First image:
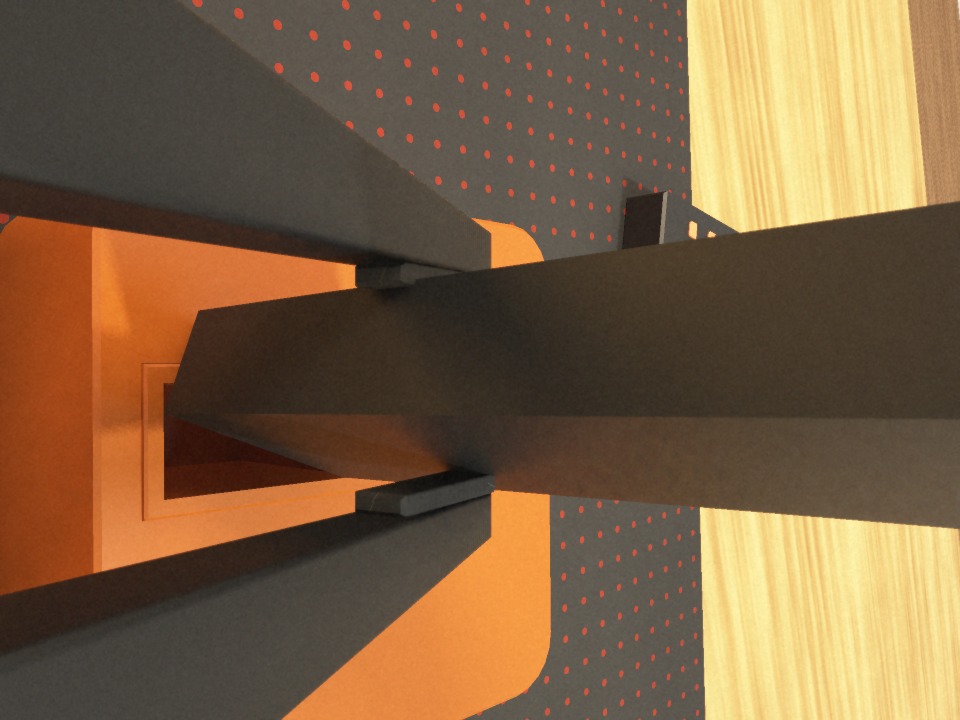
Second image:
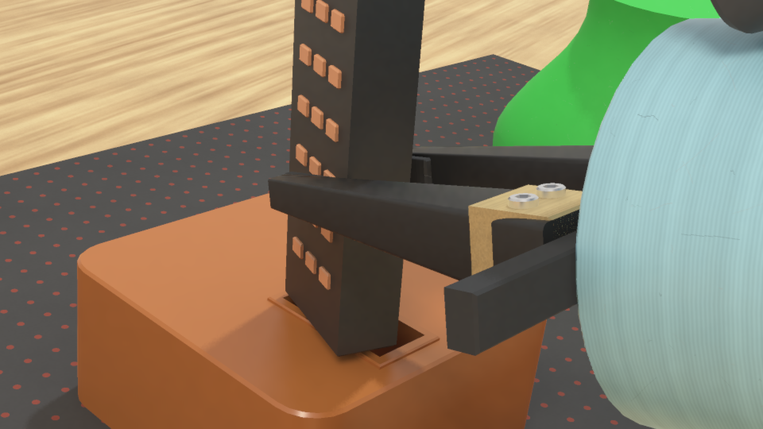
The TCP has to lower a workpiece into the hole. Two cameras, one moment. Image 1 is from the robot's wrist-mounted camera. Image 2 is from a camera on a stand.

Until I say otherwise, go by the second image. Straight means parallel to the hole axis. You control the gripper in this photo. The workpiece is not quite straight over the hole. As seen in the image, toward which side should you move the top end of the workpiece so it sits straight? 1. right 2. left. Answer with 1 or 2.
1

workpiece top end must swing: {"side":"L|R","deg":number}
{"side":"R","deg":3}

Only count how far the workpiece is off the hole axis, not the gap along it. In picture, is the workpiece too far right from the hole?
No

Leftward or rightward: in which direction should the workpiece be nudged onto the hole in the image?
Rightward

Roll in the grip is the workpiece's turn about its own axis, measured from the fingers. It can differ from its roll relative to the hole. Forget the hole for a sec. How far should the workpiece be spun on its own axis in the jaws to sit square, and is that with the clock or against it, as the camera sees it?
21 degrees against the clock

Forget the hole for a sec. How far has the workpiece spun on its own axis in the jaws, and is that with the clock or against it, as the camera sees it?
21 degrees with the clock

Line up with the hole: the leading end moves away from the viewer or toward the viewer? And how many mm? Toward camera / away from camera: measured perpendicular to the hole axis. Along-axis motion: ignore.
away, 4.0 mm

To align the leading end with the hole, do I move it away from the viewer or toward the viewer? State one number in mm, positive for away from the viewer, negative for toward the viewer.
4.0

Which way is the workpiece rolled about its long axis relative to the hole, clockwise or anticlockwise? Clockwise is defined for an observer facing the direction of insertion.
clockwise

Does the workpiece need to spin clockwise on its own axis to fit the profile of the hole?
no

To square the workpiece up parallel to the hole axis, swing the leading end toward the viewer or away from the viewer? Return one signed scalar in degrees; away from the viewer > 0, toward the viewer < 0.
0
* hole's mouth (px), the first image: (270, 433)
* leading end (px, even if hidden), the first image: (272, 399)
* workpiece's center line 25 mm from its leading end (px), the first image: (382, 398)
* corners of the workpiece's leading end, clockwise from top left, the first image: (198, 319), (357, 392), (336, 470), (168, 409)
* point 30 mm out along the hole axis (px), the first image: (398, 445)
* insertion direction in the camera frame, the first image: [-0.72, 0.01, 0.69]
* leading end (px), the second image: (338, 319)
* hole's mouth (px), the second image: (352, 316)
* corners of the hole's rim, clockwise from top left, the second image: (282, 297), (328, 279), (425, 335), (379, 356)
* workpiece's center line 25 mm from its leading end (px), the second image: (343, 227)
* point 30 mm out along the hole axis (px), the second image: (365, 207)
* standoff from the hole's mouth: 0.9 mm
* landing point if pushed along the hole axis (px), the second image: (338, 322)
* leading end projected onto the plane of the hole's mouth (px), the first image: (269, 399)

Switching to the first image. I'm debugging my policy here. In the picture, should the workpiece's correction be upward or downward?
Downward

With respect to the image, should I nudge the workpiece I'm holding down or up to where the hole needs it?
down
